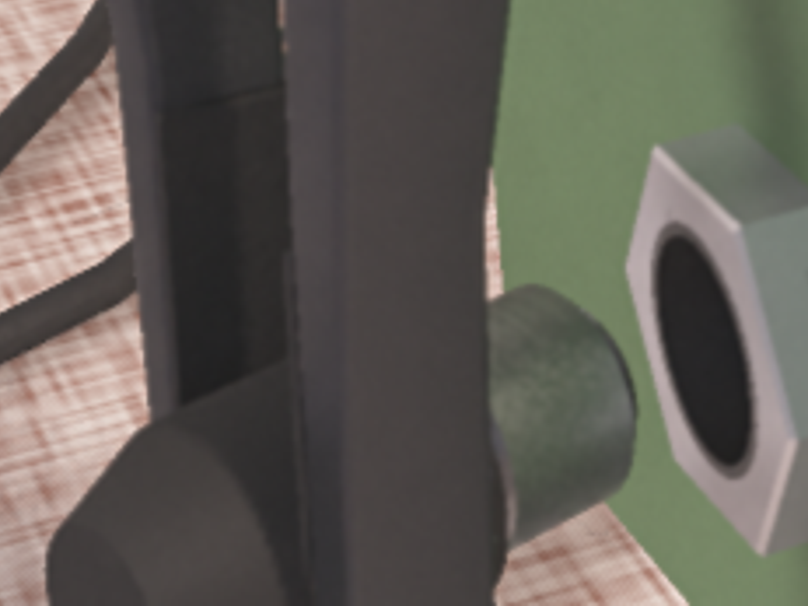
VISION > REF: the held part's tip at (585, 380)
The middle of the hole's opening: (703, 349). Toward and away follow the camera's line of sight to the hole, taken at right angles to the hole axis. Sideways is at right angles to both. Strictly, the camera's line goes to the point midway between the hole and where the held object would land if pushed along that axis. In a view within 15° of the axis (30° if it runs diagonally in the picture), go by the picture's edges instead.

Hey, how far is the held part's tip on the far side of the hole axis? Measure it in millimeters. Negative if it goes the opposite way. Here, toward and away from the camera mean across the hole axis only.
1.0

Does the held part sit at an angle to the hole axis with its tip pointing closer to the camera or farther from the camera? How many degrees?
Farther, 16.9°

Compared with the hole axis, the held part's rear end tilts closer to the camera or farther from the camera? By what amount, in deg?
Closer, 16.9°

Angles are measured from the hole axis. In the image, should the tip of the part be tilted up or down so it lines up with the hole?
down

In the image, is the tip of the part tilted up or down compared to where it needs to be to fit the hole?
up
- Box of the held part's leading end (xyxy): [534, 304, 637, 456]
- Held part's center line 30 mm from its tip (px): (200, 573)
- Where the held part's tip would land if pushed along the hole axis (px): (697, 347)
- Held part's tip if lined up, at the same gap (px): (591, 382)
